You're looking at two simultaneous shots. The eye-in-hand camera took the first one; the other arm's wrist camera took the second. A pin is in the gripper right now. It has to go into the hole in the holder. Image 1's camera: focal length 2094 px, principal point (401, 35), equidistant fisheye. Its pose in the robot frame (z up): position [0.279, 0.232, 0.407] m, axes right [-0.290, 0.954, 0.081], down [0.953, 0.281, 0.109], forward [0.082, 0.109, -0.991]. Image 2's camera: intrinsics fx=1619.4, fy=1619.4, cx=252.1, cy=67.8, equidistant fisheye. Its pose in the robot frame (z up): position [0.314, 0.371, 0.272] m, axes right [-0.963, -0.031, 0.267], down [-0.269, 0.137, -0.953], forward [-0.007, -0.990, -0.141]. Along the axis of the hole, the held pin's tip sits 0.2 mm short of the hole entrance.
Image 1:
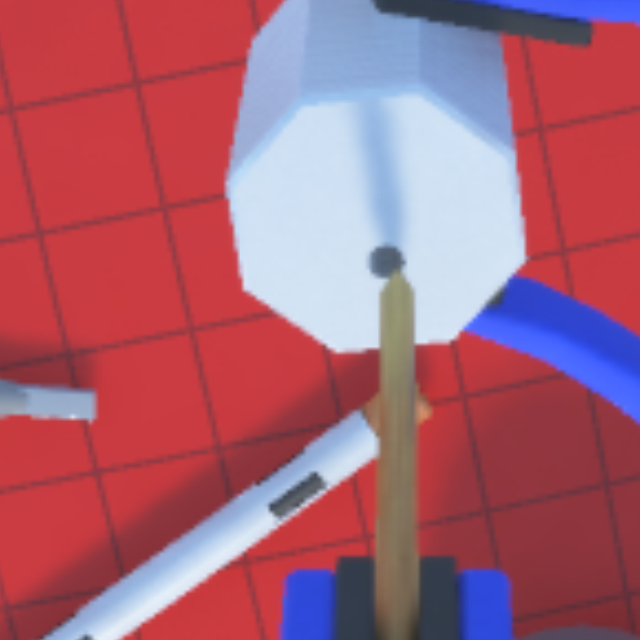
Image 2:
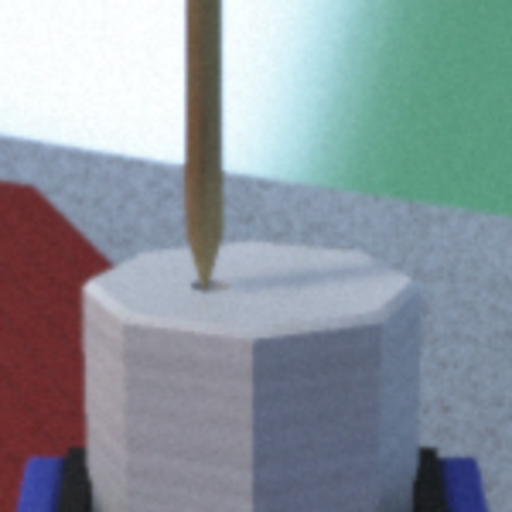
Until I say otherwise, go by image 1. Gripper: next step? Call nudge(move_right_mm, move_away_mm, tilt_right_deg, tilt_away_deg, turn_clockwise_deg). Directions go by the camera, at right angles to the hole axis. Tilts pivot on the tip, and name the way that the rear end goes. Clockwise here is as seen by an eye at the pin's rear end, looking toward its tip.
nudge(-0.9, -0.7, 0, 0, 0)
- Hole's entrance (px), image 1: (386, 262)
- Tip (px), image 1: (397, 270)
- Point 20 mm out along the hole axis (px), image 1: (384, 385)
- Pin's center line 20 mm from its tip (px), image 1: (397, 395)
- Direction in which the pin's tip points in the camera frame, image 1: [0.00, -0.36, 0.93]
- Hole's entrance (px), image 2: (211, 285)
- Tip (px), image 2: (204, 287)
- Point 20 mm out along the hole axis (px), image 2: (210, 17)
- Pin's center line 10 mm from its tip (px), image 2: (204, 154)
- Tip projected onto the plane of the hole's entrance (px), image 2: (204, 289)
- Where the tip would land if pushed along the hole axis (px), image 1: (397, 270)

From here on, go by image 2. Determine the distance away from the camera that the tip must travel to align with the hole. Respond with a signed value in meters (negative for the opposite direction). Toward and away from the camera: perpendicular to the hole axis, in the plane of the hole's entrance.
0.0011

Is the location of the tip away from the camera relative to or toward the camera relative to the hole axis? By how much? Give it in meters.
0.0011 m toward
